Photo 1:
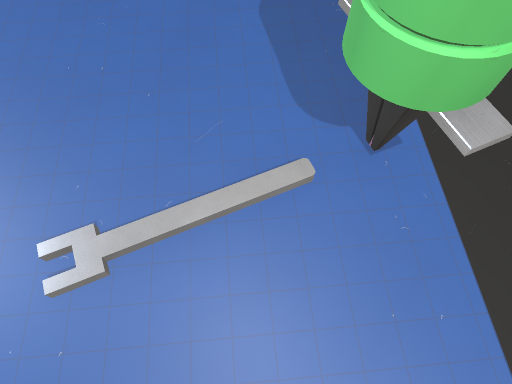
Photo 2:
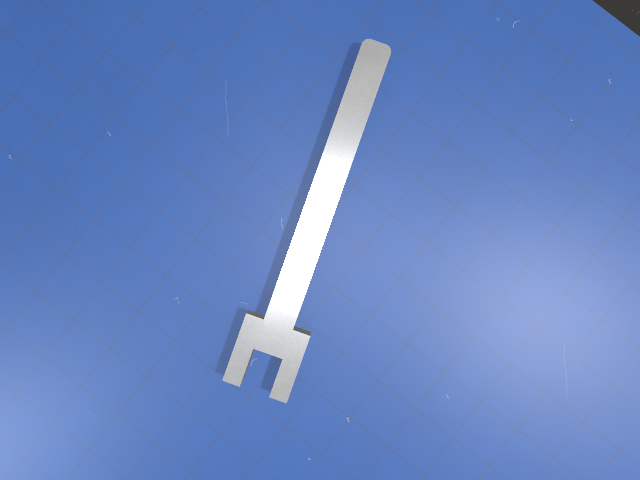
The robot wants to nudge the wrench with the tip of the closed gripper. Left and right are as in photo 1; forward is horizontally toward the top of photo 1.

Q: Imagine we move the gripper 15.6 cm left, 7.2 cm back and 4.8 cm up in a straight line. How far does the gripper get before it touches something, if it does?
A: All the way
